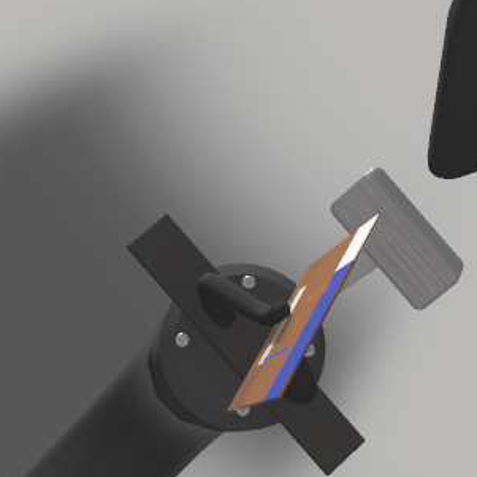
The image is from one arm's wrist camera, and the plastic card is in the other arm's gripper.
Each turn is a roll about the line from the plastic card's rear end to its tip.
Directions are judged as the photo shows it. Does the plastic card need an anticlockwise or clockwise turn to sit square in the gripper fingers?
clockwise
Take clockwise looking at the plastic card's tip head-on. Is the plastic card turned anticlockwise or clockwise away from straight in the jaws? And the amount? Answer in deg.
anticlockwise, 19°
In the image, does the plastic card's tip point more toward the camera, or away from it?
toward
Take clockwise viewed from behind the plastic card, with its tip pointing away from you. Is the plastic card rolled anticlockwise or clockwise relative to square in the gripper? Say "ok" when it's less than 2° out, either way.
clockwise
